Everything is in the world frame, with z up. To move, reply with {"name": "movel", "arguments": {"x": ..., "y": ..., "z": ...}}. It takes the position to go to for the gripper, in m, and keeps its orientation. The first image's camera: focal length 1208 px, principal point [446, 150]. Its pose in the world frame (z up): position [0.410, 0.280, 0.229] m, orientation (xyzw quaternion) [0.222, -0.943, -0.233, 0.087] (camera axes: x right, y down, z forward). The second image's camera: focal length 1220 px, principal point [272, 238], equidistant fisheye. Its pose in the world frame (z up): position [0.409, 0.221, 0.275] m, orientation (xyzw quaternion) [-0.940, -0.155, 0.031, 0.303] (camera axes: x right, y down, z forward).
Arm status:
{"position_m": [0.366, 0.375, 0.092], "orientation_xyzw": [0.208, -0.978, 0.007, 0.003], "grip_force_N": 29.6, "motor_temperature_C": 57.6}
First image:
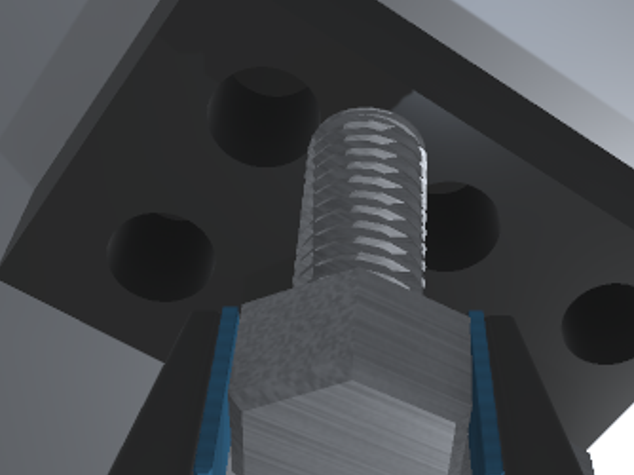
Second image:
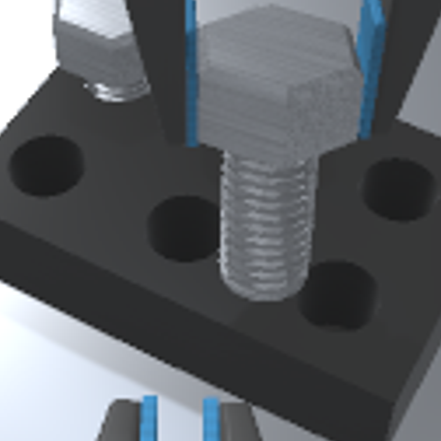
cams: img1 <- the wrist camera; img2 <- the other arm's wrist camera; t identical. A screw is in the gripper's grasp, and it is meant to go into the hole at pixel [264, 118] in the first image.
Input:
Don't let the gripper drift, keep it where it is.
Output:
{"name": "movel", "arguments": {"x": 0.366, "y": 0.375, "z": 0.092}}
